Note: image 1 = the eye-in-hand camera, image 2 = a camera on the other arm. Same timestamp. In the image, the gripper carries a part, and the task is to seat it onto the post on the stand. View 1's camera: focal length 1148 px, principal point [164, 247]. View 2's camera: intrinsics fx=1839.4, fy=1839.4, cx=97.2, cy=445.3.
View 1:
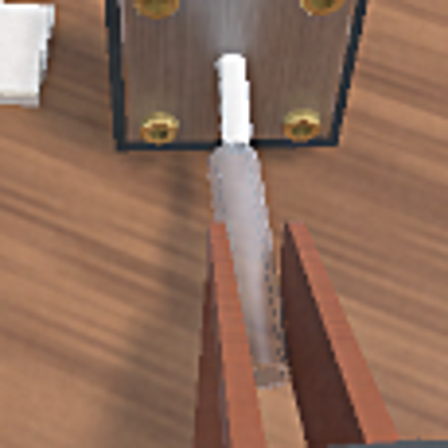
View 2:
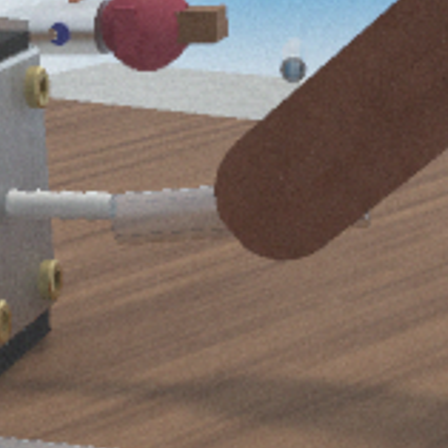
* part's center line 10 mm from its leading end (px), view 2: [181, 214]
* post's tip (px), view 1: [237, 147]
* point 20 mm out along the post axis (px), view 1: [245, 261]
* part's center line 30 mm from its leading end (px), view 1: [257, 326]
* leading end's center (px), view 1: [232, 158]
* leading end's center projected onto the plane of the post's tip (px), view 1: [231, 154]
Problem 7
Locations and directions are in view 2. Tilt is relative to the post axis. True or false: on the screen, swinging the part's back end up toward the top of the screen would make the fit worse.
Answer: True
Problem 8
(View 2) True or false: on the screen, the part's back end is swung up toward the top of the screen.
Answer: True
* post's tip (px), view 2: [112, 206]
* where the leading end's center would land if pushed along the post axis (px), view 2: [112, 219]
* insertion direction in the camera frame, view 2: [-0.95, -0.05, 0.31]
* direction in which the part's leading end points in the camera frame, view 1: [-0.08, -0.81, 0.58]
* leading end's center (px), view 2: [116, 219]
